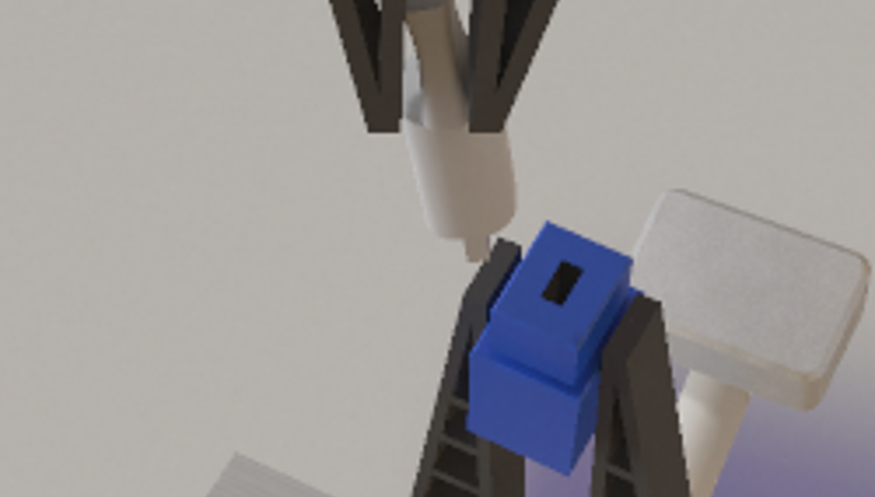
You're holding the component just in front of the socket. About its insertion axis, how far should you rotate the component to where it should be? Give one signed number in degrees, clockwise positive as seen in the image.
+30°

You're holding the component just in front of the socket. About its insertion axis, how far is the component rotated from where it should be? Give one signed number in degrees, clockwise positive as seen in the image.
-30°

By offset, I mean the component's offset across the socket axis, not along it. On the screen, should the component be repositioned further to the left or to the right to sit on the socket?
It should be repositioned further to the right.

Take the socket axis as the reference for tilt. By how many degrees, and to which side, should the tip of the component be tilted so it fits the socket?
9° to the left

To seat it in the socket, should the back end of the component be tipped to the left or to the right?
right

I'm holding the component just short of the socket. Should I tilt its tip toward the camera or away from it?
Away from the camera.

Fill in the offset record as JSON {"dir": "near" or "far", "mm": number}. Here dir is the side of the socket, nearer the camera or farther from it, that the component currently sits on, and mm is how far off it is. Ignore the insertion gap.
{"dir": "near", "mm": 2.1}

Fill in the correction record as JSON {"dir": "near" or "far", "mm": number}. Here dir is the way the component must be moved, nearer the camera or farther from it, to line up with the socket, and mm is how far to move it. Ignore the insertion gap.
{"dir": "far", "mm": 2.1}
